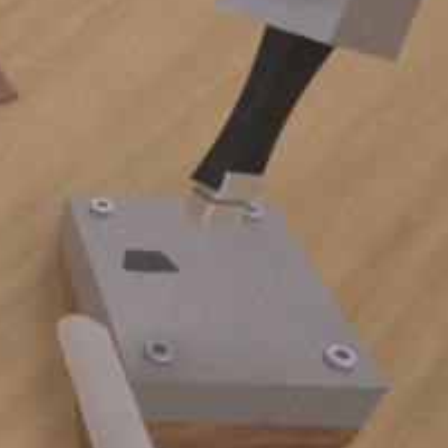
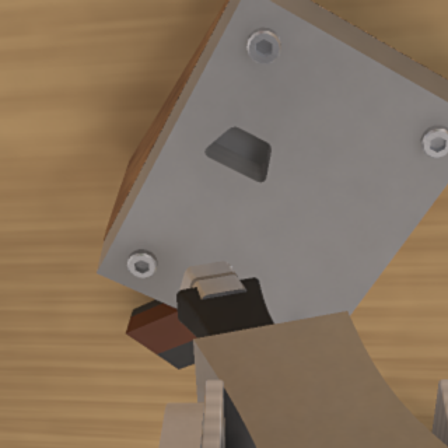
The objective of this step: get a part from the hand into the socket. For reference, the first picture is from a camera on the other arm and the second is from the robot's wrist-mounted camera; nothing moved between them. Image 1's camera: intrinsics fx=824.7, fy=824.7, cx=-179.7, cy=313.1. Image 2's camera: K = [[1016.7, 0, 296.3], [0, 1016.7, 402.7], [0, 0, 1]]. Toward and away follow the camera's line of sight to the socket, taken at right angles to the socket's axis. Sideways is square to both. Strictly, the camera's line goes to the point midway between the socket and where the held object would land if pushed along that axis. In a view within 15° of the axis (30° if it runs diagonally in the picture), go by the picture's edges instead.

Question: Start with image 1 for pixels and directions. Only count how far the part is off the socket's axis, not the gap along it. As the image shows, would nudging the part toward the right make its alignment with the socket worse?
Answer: Yes

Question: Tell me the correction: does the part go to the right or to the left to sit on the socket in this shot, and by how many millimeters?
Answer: To the left, 6 millimeters

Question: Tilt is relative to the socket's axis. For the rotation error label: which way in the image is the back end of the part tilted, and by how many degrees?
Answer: Right, 5°

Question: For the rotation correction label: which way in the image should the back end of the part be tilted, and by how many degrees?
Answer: Left, 5°

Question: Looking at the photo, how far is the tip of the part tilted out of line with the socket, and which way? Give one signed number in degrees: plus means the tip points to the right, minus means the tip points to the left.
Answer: -5°

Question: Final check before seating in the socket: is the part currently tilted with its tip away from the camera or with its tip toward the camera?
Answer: It is tilted with its tip 18° toward the camera.

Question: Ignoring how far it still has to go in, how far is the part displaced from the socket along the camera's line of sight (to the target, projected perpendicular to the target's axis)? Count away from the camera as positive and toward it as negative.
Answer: -10 mm

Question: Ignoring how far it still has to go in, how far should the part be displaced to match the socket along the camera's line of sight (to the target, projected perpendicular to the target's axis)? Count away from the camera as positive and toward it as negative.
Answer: +10 mm

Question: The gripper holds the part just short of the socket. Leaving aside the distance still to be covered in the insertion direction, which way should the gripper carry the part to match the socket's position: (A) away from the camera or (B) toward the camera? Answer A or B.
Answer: A
